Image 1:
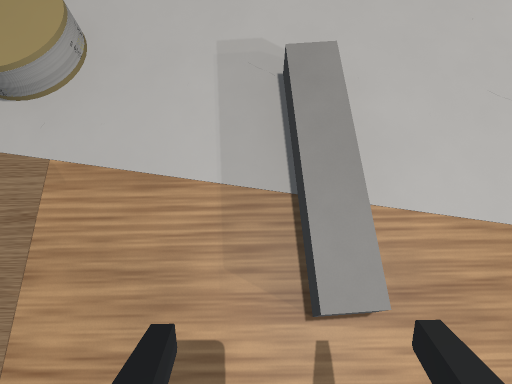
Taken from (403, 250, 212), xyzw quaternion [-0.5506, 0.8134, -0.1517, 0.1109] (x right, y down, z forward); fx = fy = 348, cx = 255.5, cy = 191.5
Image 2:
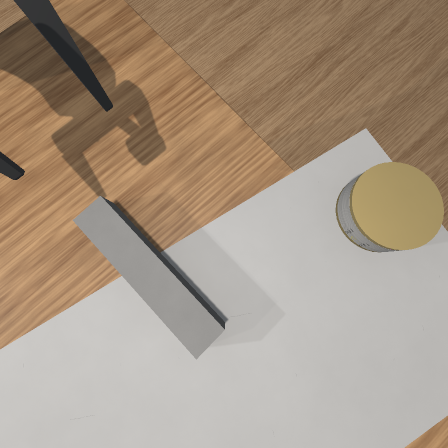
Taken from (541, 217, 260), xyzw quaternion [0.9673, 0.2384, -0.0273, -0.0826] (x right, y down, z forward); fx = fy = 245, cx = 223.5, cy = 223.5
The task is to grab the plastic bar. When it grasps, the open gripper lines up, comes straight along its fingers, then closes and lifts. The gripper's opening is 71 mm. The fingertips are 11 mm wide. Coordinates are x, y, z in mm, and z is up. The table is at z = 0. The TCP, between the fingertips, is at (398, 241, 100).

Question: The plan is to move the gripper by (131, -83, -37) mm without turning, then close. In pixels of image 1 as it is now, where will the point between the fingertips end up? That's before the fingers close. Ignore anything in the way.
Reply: (330, 38)

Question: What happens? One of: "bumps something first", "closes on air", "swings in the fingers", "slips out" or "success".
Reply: closes on air

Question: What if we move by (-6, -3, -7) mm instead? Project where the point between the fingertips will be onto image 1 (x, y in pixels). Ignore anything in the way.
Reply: (308, 348)

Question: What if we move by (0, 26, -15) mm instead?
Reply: (218, 364)

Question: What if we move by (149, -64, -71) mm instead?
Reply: (281, 68)

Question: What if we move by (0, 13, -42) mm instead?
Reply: (255, 345)
